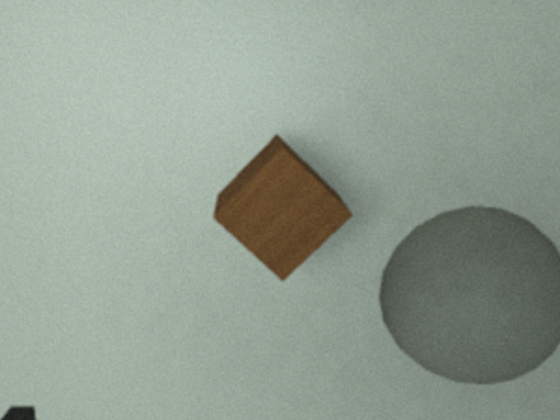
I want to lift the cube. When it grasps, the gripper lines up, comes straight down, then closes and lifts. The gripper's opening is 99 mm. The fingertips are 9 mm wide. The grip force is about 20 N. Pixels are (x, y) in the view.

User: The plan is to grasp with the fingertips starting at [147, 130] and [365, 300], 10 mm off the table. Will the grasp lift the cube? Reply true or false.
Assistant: true
